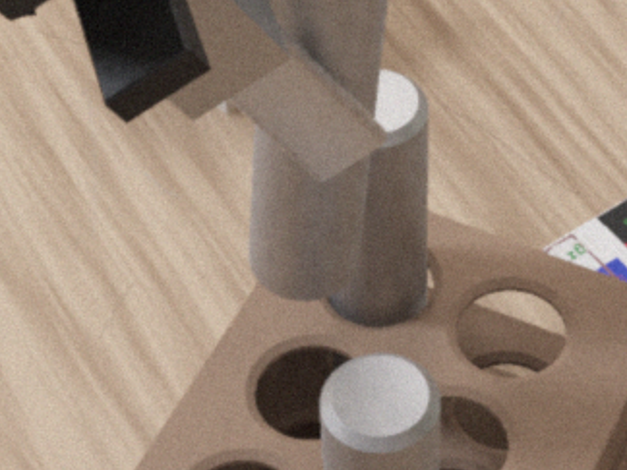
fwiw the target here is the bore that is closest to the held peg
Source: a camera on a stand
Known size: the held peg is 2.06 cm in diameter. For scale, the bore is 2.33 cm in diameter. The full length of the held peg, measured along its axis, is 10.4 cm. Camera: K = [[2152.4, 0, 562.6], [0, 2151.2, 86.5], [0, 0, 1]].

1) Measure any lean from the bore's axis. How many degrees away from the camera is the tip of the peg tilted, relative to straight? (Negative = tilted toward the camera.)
3.4°

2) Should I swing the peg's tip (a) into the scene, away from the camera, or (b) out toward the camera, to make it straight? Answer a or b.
b

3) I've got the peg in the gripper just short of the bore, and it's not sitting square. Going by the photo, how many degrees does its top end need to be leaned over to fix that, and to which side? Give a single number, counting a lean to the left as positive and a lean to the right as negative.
4.6°

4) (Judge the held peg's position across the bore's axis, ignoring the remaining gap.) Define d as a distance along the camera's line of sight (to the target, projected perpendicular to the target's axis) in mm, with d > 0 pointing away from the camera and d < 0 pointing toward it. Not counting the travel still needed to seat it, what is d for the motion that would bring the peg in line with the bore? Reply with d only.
-1.1

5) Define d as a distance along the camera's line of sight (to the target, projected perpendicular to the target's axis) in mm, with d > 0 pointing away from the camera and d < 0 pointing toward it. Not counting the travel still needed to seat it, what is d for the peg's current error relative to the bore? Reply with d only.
1.1

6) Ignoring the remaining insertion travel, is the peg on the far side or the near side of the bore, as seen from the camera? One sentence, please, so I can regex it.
It is on the far side.
